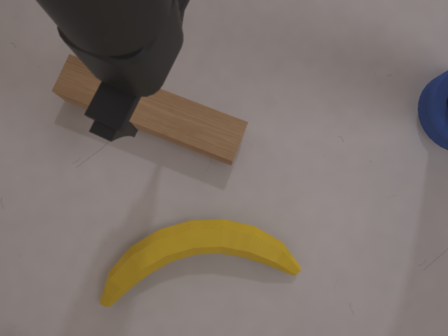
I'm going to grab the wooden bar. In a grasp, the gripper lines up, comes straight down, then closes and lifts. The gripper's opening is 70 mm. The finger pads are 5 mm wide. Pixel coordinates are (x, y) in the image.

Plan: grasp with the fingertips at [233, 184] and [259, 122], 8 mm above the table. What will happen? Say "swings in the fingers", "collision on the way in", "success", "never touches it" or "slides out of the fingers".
never touches it
